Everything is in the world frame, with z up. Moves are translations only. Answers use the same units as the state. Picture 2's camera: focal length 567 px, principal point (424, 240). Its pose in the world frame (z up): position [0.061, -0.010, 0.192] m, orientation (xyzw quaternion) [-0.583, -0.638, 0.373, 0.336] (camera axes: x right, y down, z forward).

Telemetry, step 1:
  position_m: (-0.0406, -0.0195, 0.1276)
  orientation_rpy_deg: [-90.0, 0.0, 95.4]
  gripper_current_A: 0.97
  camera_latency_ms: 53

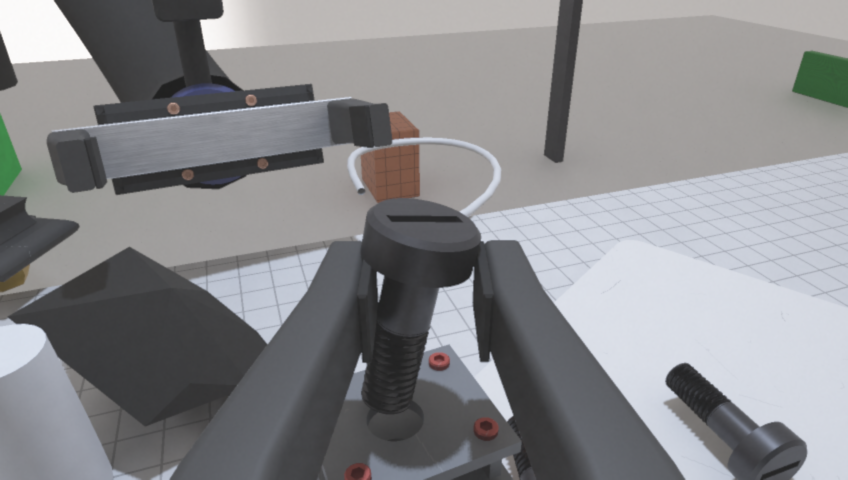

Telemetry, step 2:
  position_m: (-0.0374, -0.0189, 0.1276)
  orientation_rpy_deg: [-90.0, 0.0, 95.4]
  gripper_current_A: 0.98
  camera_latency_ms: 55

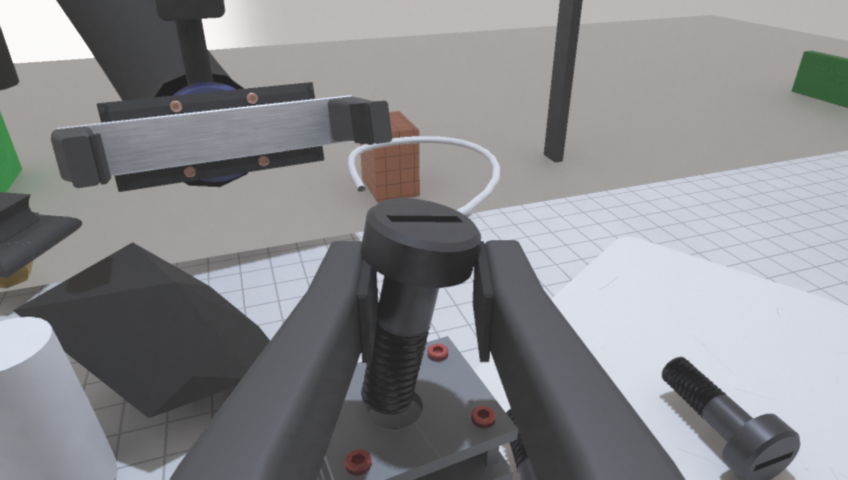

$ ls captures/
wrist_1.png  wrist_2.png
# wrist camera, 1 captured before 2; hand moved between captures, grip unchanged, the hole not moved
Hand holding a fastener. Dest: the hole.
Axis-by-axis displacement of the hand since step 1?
(0.0032, 0.0006, 0.0000)

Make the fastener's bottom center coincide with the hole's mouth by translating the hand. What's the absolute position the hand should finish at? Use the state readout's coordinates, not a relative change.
(-0.0363, -0.0168, 0.1259)
